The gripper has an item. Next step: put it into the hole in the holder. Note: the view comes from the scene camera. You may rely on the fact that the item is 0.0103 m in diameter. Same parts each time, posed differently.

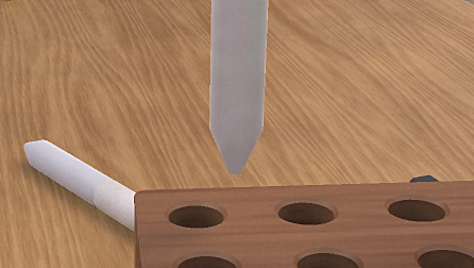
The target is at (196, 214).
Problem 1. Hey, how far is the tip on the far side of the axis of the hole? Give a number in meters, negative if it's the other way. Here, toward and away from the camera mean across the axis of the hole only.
-0.0051

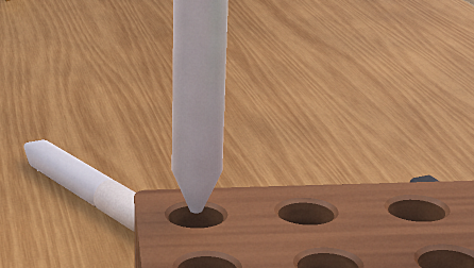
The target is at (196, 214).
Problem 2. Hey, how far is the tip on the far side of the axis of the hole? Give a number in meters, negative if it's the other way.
0.0000

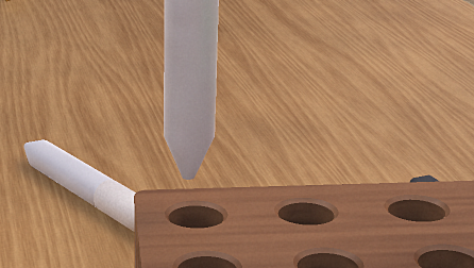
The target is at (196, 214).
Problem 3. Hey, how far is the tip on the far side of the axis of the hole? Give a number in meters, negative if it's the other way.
0.0008

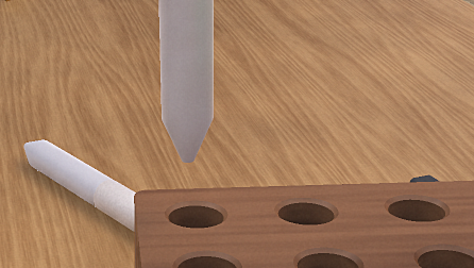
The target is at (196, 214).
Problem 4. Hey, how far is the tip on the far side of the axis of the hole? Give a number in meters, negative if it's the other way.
0.0009

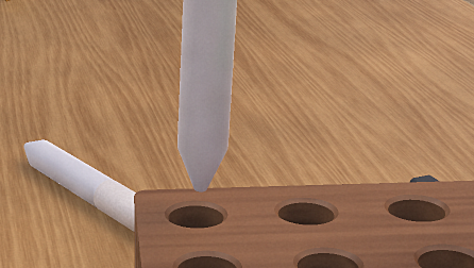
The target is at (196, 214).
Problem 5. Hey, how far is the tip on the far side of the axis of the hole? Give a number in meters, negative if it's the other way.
0.0014

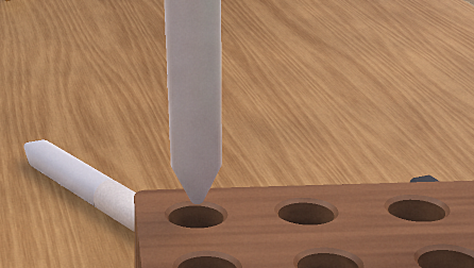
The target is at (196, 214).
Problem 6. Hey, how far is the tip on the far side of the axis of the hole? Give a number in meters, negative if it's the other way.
-0.0001
